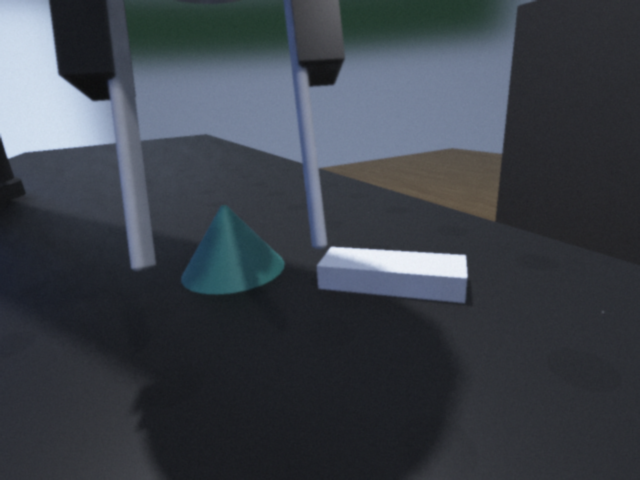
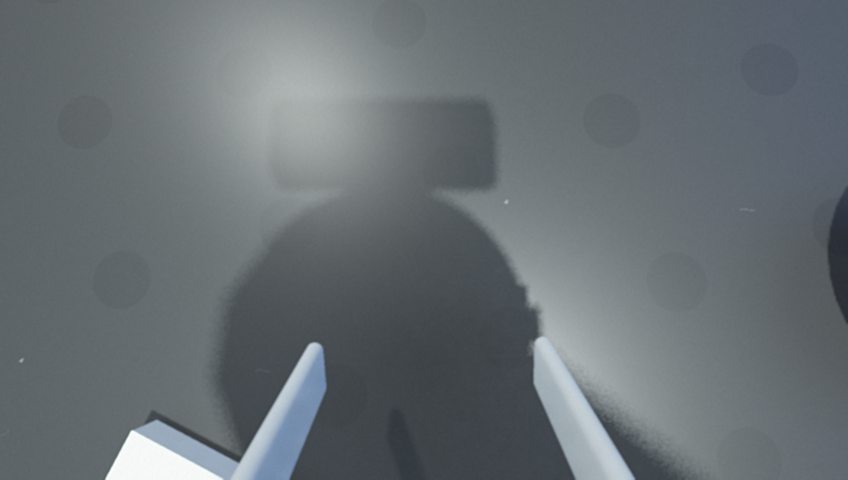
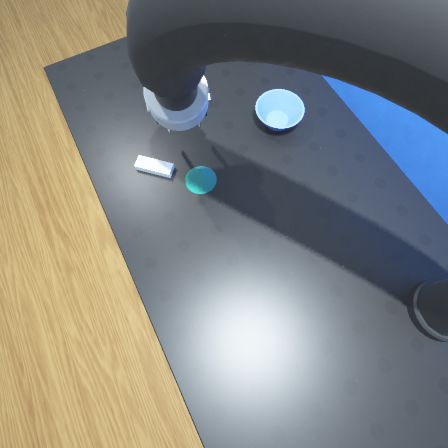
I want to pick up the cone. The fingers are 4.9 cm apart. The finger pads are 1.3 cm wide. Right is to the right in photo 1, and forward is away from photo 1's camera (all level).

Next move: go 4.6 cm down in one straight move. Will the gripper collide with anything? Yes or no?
Yes
